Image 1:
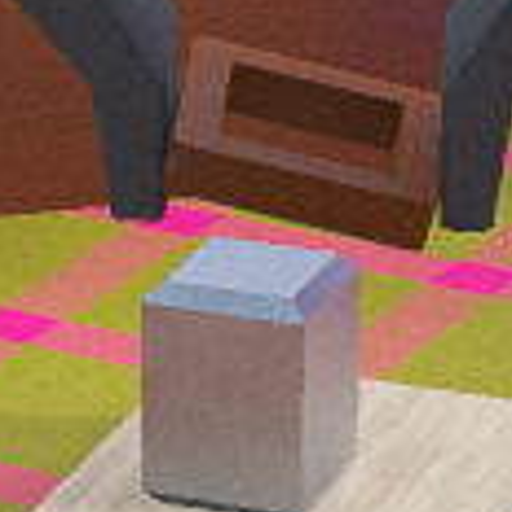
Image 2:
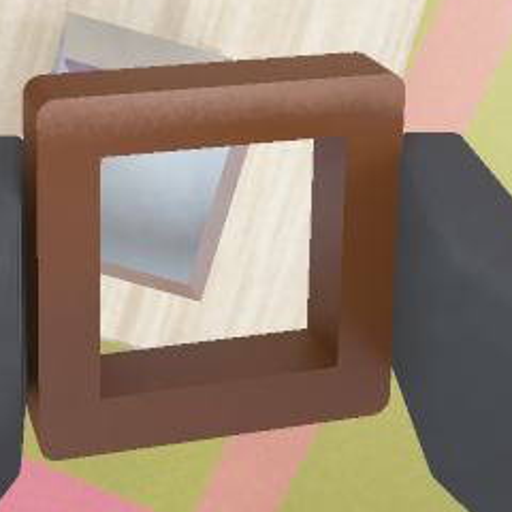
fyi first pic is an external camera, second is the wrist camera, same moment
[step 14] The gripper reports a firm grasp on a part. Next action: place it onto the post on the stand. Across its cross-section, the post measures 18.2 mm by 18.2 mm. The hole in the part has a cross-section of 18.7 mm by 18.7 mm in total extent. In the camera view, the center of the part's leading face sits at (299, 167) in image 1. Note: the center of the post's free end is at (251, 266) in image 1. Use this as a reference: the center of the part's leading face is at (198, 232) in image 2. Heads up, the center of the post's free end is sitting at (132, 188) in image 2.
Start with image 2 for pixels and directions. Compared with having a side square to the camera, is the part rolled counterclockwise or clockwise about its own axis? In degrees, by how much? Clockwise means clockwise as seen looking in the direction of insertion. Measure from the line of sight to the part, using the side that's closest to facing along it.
34 deg clockwise
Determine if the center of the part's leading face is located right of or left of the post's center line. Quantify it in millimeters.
5 mm right
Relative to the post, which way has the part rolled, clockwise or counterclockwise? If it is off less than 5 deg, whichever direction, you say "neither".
Counterclockwise
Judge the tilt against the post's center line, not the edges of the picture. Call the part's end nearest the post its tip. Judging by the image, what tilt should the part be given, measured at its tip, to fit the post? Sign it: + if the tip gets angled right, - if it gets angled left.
13°
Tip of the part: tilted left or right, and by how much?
Left by 13°
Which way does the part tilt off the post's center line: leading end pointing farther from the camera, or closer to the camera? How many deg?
7 deg closer
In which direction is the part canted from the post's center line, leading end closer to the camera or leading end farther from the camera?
Closer
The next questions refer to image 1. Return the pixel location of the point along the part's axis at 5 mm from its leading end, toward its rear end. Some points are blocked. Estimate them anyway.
(311, 125)
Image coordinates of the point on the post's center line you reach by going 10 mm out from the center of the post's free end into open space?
(252, 178)
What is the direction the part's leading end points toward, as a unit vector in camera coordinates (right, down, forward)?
[-0.20, 0.86, 0.47]
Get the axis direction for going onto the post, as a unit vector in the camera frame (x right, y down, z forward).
[0.02, 0.93, 0.37]
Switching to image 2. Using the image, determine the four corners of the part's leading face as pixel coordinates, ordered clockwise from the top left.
(21, 74), (370, 49), (356, 372), (25, 417)
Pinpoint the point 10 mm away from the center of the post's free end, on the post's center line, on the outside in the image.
(136, 229)
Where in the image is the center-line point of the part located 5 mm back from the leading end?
(220, 261)
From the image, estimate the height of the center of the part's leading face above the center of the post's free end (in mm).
11
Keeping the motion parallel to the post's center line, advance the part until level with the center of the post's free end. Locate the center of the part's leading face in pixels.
(188, 185)
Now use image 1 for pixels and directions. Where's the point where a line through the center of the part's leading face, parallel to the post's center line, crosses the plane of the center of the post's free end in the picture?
(298, 267)
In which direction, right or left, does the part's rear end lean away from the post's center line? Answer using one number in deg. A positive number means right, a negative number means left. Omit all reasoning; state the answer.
13
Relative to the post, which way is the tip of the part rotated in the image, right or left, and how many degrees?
Left, 13 degrees
